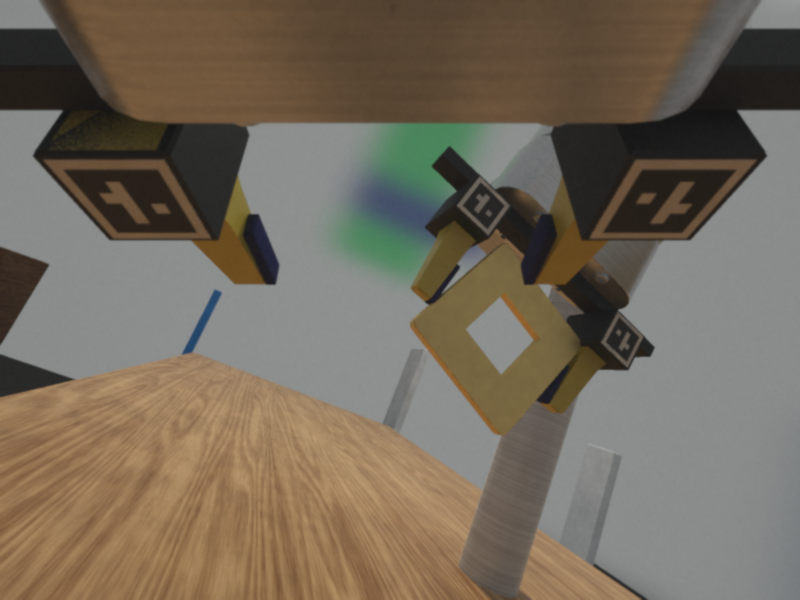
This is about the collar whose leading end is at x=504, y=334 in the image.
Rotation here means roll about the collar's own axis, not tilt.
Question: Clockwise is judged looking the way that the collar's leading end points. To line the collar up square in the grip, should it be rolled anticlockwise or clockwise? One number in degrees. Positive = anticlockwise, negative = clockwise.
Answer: -13
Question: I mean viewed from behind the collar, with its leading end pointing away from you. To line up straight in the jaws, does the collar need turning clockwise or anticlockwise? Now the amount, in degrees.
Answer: Clockwise, 13 degrees
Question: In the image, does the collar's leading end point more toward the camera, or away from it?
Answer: Toward
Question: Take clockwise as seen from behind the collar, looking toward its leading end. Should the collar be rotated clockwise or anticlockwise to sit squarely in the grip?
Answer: Clockwise
